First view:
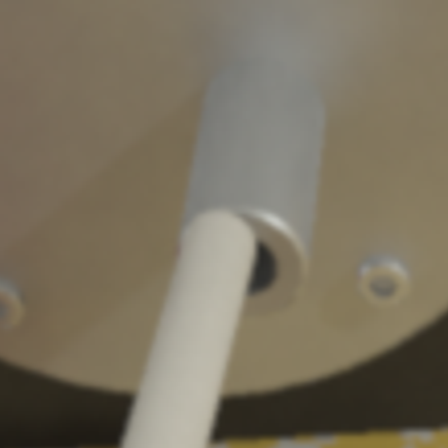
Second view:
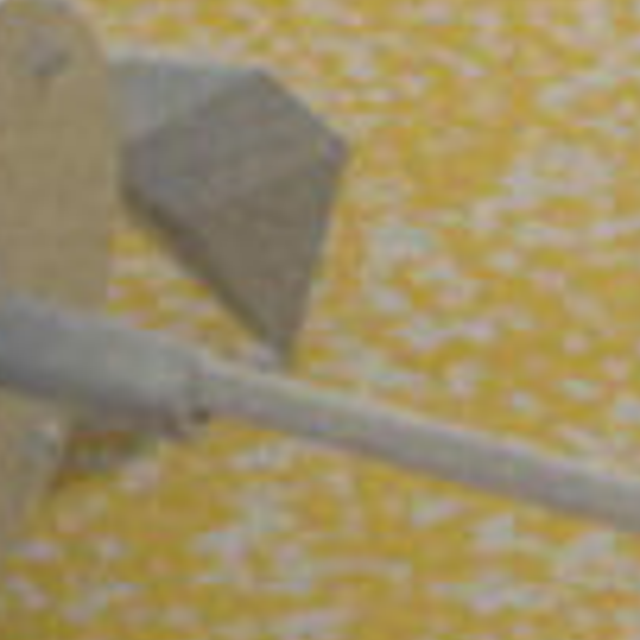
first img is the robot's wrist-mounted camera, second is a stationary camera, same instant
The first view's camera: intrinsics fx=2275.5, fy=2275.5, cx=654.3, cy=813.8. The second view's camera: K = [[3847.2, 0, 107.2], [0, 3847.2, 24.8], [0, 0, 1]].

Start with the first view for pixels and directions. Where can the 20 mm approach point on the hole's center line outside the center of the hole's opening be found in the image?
(221, 405)
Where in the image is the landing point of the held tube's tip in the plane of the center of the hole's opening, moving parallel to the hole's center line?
(221, 239)
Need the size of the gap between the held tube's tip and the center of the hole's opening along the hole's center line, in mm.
0.3 mm
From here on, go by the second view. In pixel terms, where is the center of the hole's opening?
(206, 399)
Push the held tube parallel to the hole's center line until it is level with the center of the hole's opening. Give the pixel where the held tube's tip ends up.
(202, 383)
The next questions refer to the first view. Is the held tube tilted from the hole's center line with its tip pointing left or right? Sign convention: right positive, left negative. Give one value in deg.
3
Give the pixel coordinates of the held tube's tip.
(220, 241)
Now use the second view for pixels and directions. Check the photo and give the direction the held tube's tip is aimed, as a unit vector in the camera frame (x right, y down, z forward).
[-0.87, -0.20, 0.45]
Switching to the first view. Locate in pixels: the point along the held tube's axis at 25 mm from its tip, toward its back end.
(175, 409)
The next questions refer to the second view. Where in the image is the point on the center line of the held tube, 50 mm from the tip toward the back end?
(622, 500)
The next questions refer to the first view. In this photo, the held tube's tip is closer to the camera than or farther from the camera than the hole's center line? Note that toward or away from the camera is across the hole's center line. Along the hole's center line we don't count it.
closer
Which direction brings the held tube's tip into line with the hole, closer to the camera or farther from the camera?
farther
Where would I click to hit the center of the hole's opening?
(242, 265)
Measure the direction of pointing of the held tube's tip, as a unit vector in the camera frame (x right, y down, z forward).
[0.01, -0.71, 0.70]
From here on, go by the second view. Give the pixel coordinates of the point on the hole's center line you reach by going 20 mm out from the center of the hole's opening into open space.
(370, 447)
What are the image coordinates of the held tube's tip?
(205, 384)
